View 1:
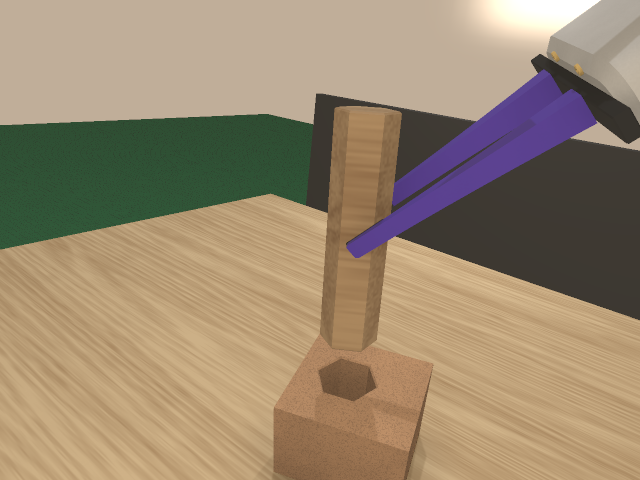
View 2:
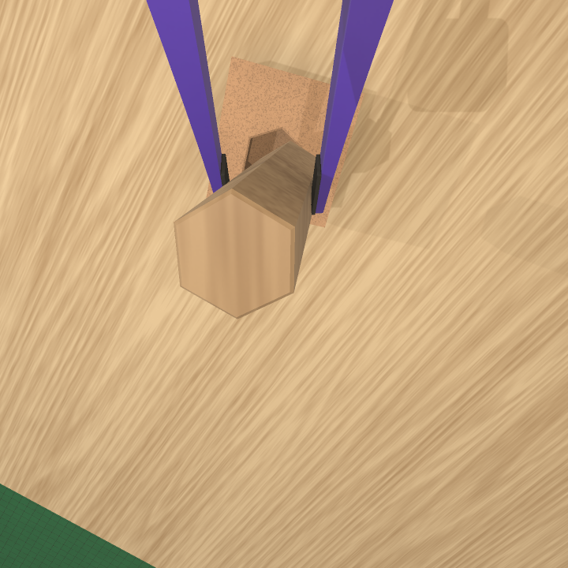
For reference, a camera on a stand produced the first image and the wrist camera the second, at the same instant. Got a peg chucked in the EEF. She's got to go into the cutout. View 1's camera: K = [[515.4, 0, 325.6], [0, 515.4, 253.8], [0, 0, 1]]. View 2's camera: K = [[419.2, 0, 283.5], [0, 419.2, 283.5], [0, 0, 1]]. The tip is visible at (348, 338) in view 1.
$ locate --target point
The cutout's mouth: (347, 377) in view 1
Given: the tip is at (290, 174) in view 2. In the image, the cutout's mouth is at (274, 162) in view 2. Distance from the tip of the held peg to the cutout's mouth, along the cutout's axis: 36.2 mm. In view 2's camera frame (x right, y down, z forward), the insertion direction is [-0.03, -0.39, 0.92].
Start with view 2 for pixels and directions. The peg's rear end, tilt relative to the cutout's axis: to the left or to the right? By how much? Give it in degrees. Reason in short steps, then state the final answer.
Tip at (290, 174)
50 mm back along its center line: (276, 194)
If it were straight, that would be at (295, 193)
The difference has a component of 18.7 px to the left
At about 2.56 px/mm, that's 18.7 / 2.56 = 7.3 mm
Its rear end leans asin(7.3 / 50) = 8° that way, so its tip points to the right
Final answer: left, 8°

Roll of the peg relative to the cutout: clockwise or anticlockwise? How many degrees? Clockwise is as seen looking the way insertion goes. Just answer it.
anticlockwise, 14°

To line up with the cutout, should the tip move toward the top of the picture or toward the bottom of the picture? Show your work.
Tip at (290, 174), cutout at (274, 162)
Gap along the axis ≈ 36.2 mm
Pushed straight in, it lands at (287, 164)
Its miss has a component of 2.9 px toward the bottom of the picture
Scale that way ≈ 1.79 px/mm
Offset = 2.9 / 1.79 = 1.6 mm
Final answer: up

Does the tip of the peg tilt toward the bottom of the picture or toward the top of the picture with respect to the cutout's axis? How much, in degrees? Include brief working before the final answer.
Tip at (290, 174)
50 mm back along its center line: (276, 194)
If it were straight, that would be at (295, 193)
The difference has a component of 1.2 px toward the bottom of the picture
At about 2.57 px/mm, that's 1.2 / 2.57 = 0.5 mm
Its rear end leans asin(0.5 / 50) = 1° that way, so its tip points toward the top of the picture
Final answer: up, 1°
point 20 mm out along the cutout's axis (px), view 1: (349, 352)
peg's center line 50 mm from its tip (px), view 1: (355, 255)
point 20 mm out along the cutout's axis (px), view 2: (274, 166)
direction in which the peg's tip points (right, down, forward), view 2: [0.12, -0.40, 0.91]
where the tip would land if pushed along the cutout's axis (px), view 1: (343, 386)
